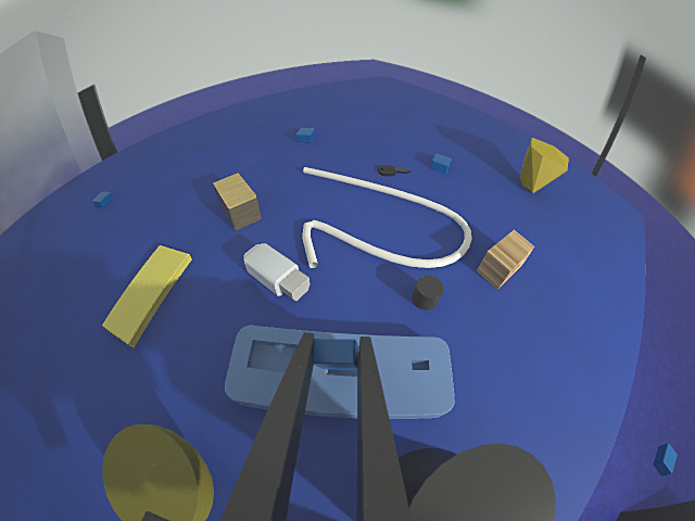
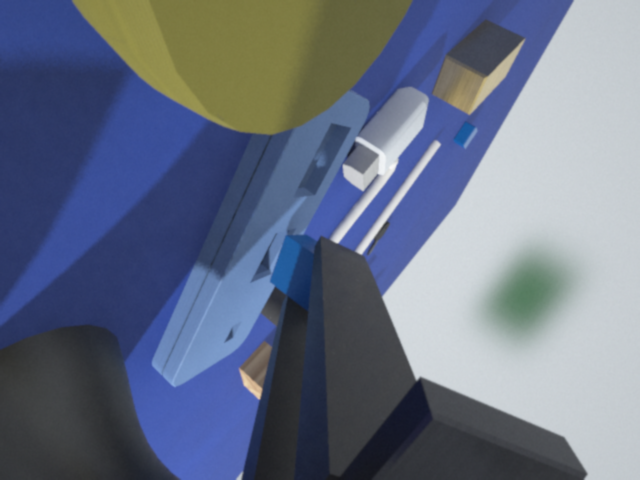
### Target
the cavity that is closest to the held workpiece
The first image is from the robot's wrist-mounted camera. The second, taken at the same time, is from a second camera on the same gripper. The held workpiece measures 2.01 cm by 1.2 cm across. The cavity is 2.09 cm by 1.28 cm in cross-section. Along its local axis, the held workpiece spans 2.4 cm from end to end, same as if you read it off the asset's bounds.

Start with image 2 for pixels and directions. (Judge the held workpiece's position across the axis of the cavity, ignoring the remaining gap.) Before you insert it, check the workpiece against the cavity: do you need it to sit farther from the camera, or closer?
Farther
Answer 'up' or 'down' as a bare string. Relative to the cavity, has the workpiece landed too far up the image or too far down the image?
up
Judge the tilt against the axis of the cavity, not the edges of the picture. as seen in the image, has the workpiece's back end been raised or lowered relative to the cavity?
it's been raised.
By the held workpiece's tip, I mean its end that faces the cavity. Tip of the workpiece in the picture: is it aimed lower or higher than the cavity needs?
lower
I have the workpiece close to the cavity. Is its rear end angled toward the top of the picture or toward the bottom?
Top
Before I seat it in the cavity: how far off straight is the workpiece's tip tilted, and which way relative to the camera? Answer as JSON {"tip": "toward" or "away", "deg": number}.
{"tip": "away", "deg": 16}
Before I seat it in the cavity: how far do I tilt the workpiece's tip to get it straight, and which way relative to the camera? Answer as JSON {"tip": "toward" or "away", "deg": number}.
{"tip": "toward", "deg": 16}
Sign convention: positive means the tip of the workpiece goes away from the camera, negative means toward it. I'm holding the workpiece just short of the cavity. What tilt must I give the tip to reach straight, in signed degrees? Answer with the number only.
-16
